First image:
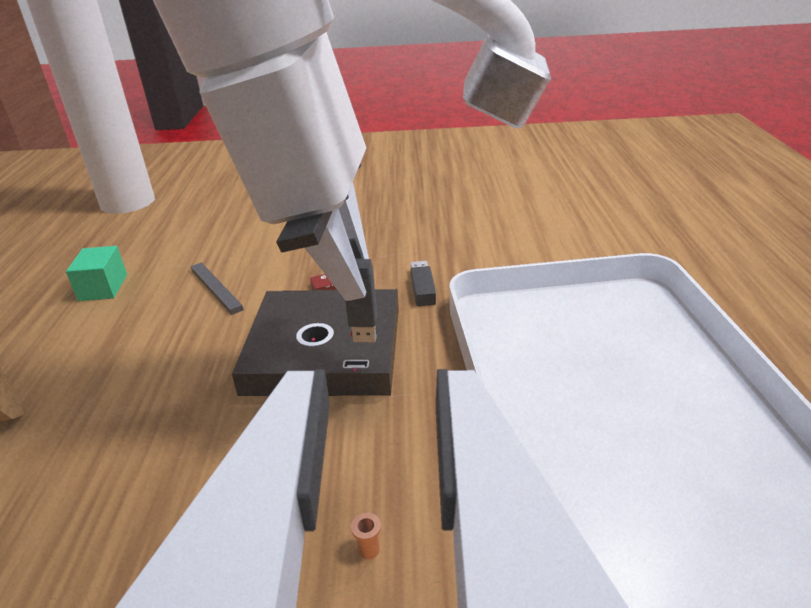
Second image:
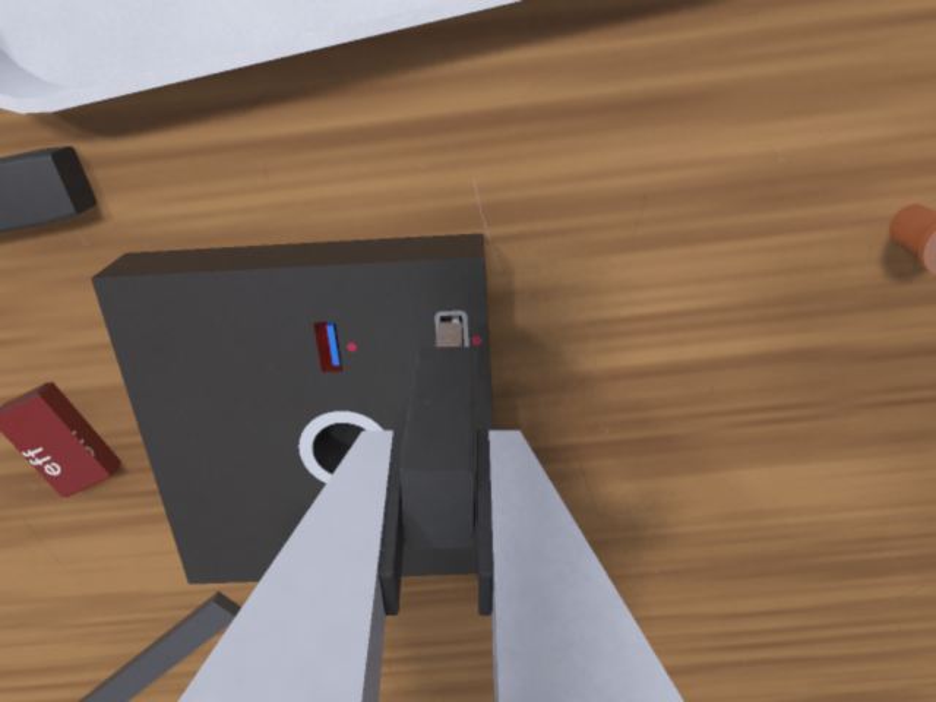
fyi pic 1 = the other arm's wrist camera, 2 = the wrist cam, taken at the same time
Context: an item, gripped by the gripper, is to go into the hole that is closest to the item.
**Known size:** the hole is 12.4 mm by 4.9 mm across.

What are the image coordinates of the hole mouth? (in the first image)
[356, 363]
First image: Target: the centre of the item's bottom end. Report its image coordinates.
[364, 339]
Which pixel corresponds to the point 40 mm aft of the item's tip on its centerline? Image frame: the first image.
[358, 276]
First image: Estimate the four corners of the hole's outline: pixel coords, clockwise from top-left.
[345, 361], [367, 360], [366, 366], [344, 366]
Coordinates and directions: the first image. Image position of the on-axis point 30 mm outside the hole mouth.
[350, 319]
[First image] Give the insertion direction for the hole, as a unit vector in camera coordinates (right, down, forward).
[0.05, 0.83, 0.56]
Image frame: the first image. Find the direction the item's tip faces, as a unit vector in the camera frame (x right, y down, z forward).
[0.05, 0.83, 0.56]
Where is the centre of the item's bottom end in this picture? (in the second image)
[450, 350]
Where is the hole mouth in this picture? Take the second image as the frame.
[452, 341]
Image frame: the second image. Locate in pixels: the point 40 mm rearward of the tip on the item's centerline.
[440, 476]
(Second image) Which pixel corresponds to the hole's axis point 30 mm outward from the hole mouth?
[447, 414]
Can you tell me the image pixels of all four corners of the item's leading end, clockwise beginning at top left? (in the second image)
[438, 322], [461, 322], [462, 377], [439, 377]
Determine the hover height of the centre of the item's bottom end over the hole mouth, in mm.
17 mm
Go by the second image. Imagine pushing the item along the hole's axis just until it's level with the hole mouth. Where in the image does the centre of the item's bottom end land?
[453, 314]
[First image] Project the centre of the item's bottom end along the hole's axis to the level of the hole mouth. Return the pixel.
[367, 364]
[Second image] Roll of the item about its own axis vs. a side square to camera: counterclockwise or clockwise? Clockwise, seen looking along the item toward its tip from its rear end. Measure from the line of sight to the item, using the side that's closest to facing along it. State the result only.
Counterclockwise
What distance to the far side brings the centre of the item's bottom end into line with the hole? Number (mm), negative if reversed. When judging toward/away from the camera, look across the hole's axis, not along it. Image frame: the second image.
6
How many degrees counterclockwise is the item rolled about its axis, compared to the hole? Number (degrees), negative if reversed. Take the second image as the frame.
-3
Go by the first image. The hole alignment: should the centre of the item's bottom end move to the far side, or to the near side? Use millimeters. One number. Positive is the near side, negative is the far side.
-2
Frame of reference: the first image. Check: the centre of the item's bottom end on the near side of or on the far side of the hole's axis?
Near side
